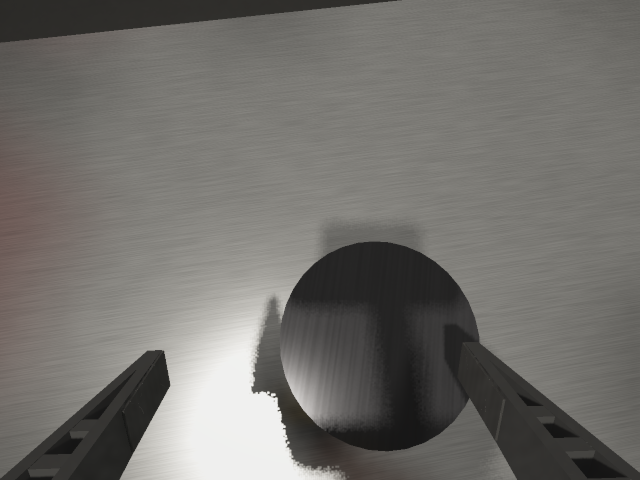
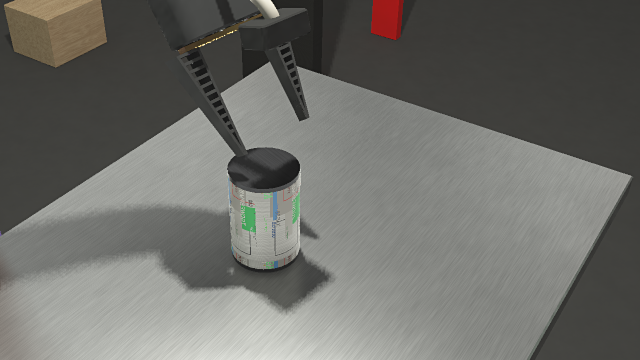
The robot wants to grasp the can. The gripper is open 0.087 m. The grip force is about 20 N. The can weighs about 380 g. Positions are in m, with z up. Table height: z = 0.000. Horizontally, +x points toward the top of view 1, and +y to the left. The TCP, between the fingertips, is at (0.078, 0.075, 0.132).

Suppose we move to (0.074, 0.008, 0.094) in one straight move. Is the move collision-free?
No.

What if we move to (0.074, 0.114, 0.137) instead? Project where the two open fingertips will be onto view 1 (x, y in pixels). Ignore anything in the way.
(18, 386) and (331, 377)

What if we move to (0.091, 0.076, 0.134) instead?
(165, 324) and (452, 317)
